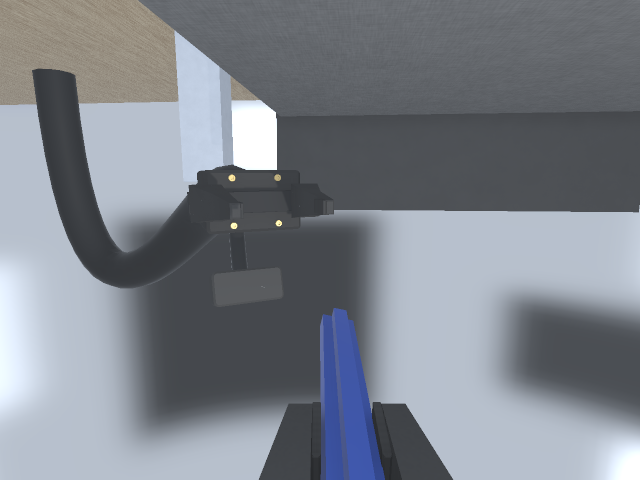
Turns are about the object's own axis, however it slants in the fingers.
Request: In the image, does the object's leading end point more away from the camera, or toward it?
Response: Away

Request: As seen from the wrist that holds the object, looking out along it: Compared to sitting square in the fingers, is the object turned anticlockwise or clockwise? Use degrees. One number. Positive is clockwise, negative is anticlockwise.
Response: 12.7
